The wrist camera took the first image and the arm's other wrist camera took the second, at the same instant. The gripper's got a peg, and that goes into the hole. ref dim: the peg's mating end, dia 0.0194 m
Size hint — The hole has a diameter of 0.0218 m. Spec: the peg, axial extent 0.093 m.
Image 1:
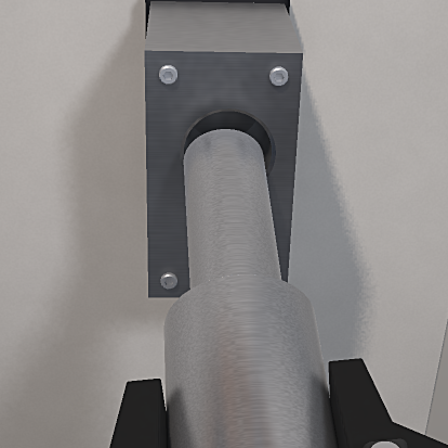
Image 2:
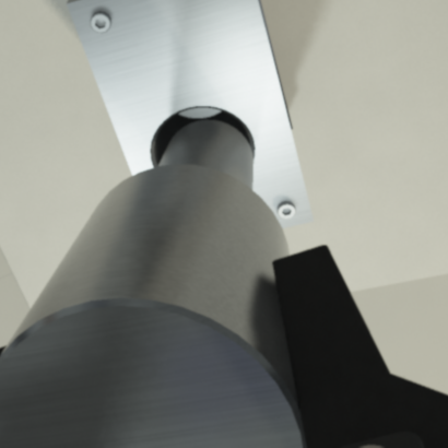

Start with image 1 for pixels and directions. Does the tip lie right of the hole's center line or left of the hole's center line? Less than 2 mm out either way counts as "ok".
ok
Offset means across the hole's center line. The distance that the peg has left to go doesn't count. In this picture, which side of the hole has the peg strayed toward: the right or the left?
It has strayed toward the left.
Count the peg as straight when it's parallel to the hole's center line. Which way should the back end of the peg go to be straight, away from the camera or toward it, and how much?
Toward the camera, 17 degrees.
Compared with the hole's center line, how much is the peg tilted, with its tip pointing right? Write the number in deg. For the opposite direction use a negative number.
0
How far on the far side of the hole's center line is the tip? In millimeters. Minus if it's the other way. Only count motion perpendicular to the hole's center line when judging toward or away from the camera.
-0.4
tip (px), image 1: x=223, y=160
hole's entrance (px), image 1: x=228, y=154
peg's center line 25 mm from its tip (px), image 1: x=230, y=233
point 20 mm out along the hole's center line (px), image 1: x=231, y=188
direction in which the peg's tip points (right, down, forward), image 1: [-0.08, -0.71, 0.70]
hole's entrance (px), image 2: x=202, y=152
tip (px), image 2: x=209, y=163
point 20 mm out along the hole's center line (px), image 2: x=205, y=204
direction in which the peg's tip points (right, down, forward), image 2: [0.15, -0.23, 0.96]
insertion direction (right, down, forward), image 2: [0.03, -0.48, 0.88]
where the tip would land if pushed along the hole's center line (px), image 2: x=208, y=151
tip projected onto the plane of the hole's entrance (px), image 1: x=222, y=153
